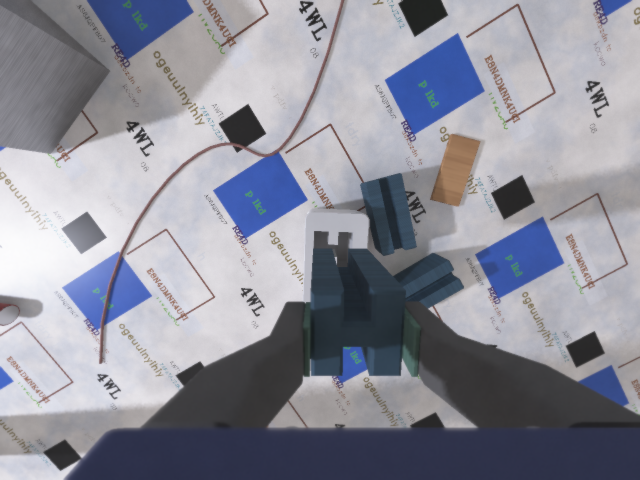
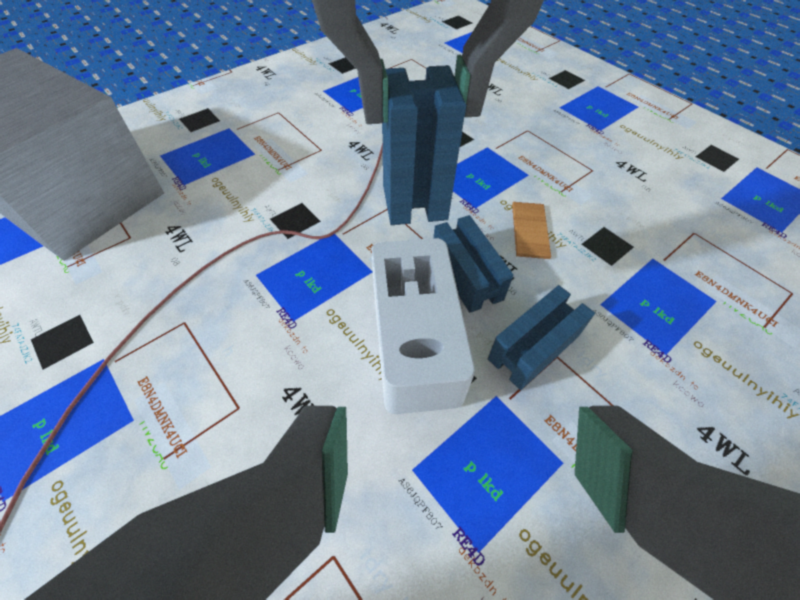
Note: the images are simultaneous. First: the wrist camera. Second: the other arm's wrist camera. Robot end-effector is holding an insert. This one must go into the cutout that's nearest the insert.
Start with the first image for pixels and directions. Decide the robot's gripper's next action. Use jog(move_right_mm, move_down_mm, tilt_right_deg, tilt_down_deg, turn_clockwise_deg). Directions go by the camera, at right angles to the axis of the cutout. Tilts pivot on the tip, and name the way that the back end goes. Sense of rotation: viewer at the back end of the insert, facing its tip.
jog(-0.1, 0.1, 0, 0, 2)
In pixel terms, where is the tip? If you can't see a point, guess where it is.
(339, 273)
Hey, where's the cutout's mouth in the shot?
(332, 250)
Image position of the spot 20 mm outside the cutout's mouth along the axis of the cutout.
(334, 256)
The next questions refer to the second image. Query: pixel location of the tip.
(414, 204)
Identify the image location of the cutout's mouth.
(410, 275)
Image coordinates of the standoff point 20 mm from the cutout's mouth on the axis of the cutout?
(411, 256)
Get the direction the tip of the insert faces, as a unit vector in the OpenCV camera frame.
[-0.02, 0.57, 0.82]
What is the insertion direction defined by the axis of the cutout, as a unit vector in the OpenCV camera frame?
[-0.02, 0.58, 0.82]
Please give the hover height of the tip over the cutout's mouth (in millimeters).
64.1 mm
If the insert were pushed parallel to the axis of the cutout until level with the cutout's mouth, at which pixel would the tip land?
(410, 275)
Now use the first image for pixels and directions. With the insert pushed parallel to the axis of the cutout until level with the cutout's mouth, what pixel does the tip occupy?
(332, 250)
